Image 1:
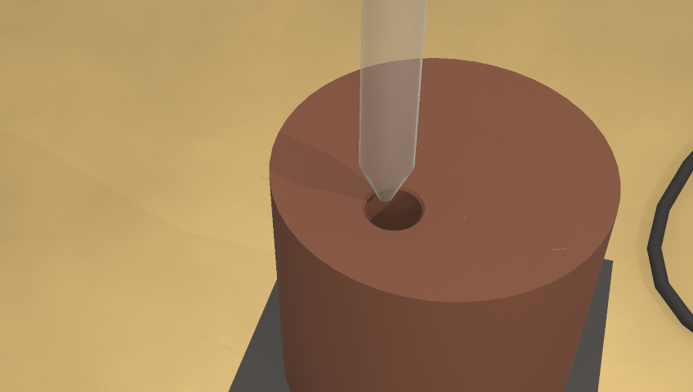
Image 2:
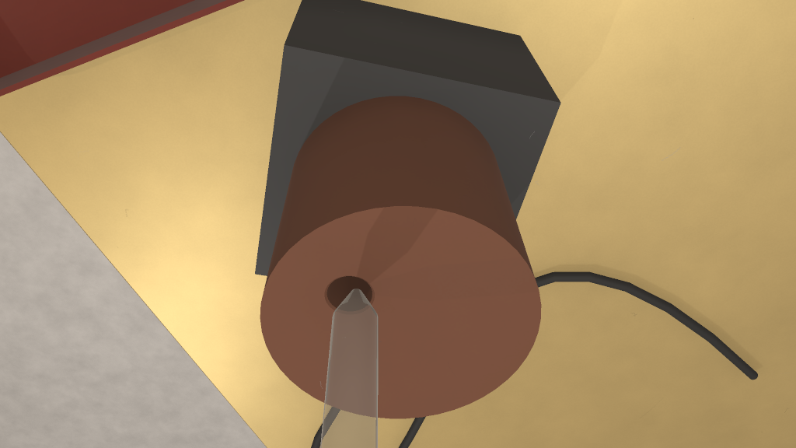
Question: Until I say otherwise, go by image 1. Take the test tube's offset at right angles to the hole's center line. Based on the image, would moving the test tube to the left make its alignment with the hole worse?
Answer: Yes

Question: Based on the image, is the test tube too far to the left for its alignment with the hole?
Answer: Yes

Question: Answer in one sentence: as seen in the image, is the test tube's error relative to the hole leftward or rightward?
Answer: Its error is leftward.

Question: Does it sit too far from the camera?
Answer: Yes.
